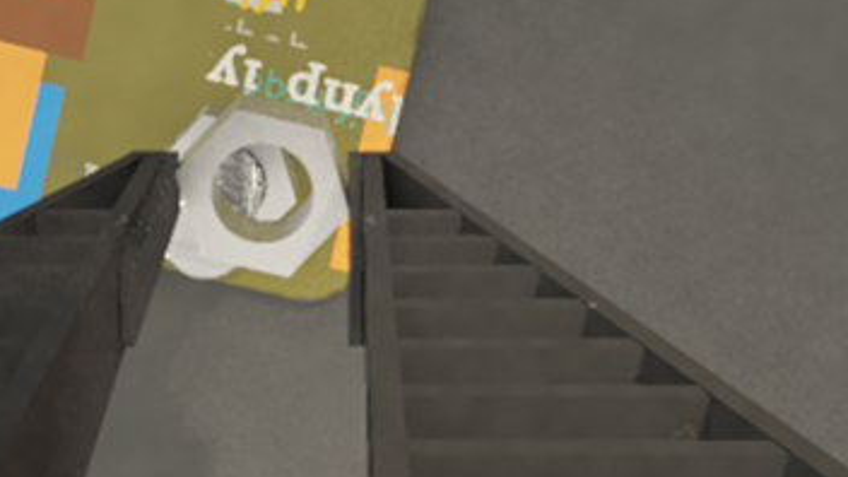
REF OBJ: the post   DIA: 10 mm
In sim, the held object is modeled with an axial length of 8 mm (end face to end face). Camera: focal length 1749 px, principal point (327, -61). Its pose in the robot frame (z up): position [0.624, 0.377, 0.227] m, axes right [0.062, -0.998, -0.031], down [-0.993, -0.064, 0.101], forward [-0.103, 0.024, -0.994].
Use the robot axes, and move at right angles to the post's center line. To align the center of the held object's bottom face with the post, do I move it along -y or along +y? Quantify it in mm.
6.8 mm +y
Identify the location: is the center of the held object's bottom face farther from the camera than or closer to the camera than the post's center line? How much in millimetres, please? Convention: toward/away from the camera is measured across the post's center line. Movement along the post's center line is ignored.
10.7 mm closer
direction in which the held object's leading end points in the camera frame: [0.02, -0.12, 0.99]
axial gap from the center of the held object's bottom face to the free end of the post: 5.4 mm
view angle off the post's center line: 17°
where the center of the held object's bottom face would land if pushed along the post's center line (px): (269, 161)
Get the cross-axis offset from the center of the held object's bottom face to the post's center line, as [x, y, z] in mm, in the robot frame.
[-9.2, 6.8, 0.0]
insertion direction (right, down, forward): [0.03, -0.10, 0.99]
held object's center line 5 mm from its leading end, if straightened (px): (263, 183)
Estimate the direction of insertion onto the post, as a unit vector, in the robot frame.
[0.00, 0.00, -1.00]
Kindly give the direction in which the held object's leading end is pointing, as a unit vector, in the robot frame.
[0.02, 0.02, -1.00]
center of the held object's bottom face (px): (266, 172)
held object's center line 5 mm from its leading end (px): (264, 184)
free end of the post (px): (204, 238)
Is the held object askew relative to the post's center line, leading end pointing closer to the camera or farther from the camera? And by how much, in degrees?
1° closer
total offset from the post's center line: 11.5 mm
